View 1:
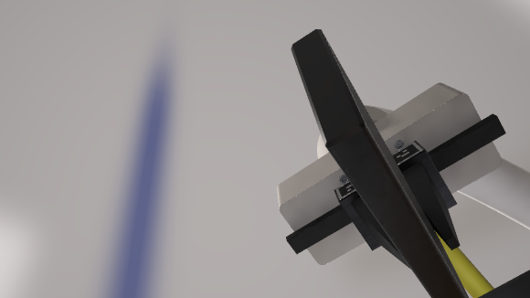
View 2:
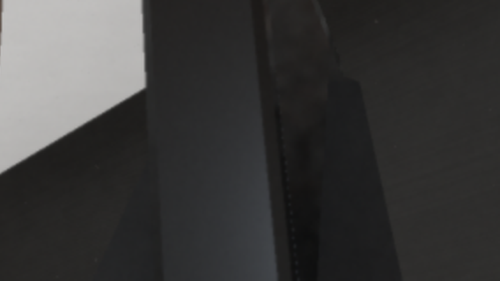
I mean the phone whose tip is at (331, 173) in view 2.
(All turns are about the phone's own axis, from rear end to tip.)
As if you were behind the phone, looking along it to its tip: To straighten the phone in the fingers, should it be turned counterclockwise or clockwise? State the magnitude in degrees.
Clockwise, 7 degrees
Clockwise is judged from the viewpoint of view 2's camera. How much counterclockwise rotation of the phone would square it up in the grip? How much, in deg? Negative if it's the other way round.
-7
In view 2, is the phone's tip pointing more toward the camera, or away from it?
Away
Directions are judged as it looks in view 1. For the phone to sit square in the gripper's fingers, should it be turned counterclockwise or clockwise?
Counterclockwise
